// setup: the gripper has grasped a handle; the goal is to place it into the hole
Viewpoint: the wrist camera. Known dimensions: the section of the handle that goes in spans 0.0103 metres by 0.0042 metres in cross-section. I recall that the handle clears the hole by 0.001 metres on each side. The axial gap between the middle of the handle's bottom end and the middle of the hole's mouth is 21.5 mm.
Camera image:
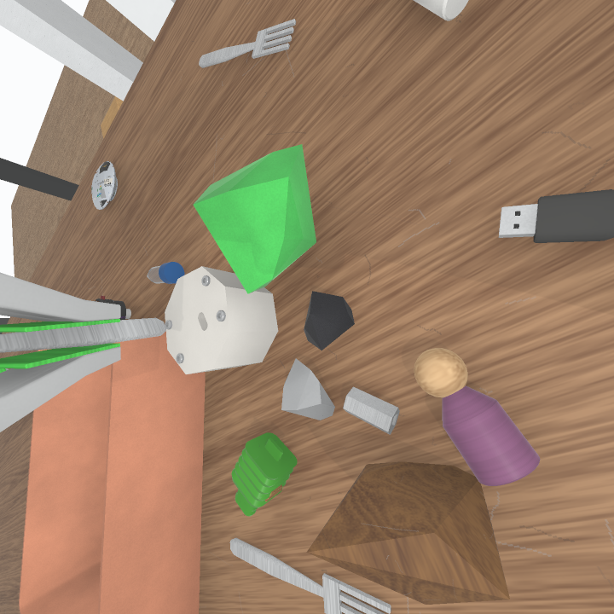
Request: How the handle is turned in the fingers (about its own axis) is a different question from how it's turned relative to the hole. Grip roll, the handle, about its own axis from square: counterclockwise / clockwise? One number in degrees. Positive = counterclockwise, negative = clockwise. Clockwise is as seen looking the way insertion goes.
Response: 26
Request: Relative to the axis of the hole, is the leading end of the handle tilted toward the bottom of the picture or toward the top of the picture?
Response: Up
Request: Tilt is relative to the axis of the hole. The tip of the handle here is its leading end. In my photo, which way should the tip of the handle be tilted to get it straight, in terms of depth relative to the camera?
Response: Toward the camera
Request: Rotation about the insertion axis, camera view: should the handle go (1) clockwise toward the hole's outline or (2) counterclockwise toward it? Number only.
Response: 2
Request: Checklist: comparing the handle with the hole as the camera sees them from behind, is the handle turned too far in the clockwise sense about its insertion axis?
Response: Yes
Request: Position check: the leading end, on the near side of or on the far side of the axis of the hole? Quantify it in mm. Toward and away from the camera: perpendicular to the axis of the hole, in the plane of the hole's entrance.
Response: Far side, 5 mm
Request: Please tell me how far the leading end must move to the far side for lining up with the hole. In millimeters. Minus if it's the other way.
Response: -5
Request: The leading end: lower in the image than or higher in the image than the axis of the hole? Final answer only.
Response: Lower
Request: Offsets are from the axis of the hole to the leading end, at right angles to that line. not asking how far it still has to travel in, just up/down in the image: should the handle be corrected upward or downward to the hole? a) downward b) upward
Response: b
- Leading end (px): [163, 326]
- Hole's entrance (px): [202, 321]
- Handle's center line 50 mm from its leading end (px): [60, 337]
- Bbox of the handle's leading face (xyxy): [160, 321, 166, 331]
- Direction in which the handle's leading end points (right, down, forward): [0.27, -0.02, 0.96]
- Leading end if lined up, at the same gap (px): [168, 320]
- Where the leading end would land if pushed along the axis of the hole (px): [197, 326]
